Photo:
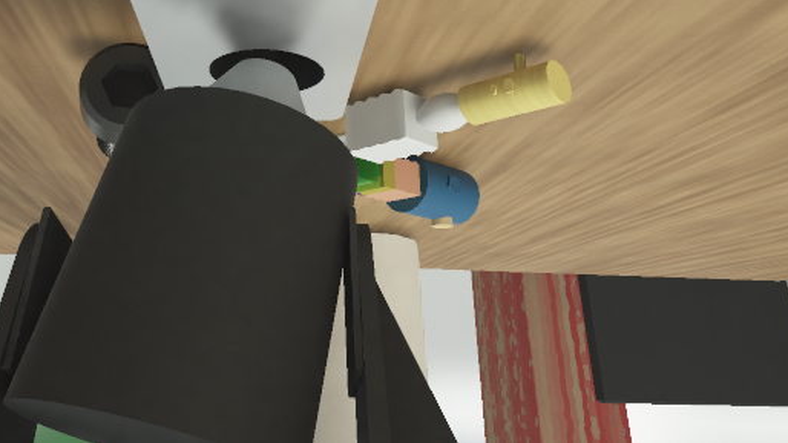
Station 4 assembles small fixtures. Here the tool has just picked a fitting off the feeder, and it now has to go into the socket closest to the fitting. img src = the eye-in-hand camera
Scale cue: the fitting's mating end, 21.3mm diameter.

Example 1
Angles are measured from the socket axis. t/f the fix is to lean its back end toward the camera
false
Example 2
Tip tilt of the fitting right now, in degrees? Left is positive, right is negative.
-11°
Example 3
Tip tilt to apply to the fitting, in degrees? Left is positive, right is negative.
+11°
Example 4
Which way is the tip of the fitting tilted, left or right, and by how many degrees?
Right, 11 degrees
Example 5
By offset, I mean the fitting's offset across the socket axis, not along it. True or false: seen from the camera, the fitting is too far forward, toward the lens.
True
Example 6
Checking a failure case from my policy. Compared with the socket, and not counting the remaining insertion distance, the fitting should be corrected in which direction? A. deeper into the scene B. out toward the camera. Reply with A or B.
A
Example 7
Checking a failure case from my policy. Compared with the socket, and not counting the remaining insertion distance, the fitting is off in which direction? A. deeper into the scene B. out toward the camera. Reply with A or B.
B
